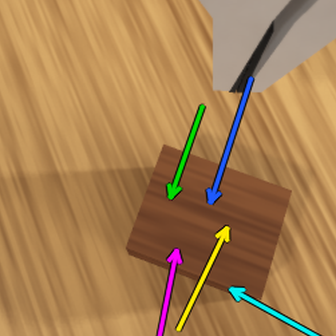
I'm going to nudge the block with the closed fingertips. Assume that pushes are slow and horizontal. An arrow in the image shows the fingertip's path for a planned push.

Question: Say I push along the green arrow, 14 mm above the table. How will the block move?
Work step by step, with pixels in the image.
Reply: The push goes from (202, 106) to (170, 196).
In the image, it goes mostly down.
The center of mass is at (204, 224).
The push's line passes left of the center of mass.
Pushing down, left of the center of mass, turns it counterclockwise.
Answer: It slides, and turns counterclockwise by about 25° (seen from above).
